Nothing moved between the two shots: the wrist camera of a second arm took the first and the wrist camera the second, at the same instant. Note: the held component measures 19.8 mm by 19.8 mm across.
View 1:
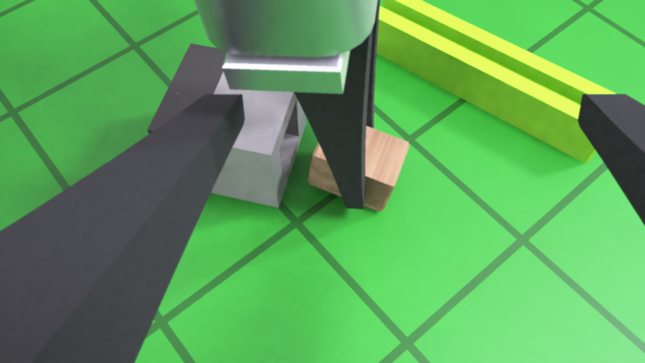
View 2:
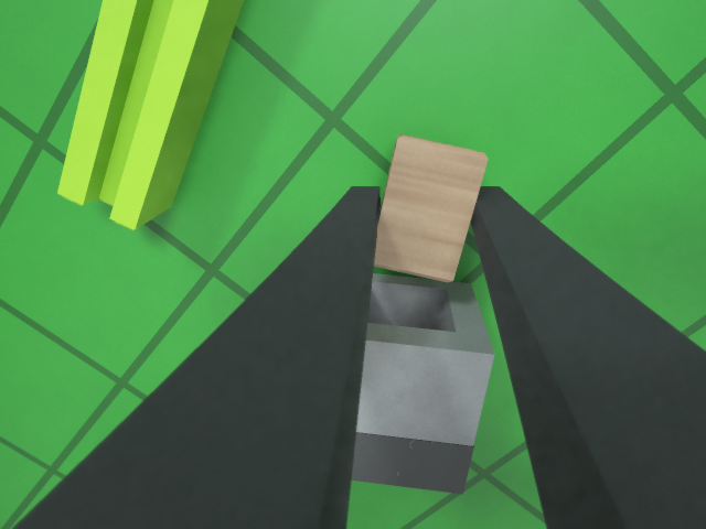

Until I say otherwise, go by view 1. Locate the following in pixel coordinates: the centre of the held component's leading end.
(319, 148)
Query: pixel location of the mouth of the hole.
(289, 142)
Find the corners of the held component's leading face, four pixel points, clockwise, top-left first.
(330, 116), (324, 143), (307, 179), (312, 154)
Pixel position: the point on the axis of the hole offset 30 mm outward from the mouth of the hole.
(370, 158)
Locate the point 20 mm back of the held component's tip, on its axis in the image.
(370, 168)
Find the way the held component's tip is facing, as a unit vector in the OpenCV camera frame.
[-0.93, -0.36, 0.09]
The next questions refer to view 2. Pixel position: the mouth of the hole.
(407, 304)
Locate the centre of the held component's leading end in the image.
(408, 263)
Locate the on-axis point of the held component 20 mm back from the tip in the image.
(428, 185)
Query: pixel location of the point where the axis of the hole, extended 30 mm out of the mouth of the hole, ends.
(423, 191)
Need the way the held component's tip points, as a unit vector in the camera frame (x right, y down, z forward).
[-0.20, 0.94, 0.28]
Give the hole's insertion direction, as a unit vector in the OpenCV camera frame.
[-0.08, 0.92, 0.39]
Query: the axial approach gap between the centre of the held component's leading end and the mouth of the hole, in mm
11
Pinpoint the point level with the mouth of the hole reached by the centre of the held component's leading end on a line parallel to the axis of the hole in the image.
(403, 300)
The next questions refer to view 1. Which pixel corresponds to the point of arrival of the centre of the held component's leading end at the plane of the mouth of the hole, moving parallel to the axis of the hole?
(290, 142)
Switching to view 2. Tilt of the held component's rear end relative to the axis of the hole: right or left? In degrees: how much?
6 degrees right
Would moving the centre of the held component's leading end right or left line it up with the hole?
right
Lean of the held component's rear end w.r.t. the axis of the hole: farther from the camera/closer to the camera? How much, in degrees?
8 degrees farther
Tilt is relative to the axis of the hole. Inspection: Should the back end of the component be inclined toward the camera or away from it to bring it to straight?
The back end should be inclined 8° toward the camera.
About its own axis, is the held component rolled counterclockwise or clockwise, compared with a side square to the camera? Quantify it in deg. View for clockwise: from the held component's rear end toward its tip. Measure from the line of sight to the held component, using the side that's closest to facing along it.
6 degrees counterclockwise
